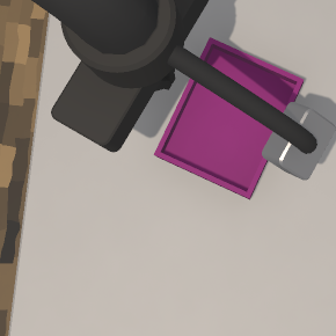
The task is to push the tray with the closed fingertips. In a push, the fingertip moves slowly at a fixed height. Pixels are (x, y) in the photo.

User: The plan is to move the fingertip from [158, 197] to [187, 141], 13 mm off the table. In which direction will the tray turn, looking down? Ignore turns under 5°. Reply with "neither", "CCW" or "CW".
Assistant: CW
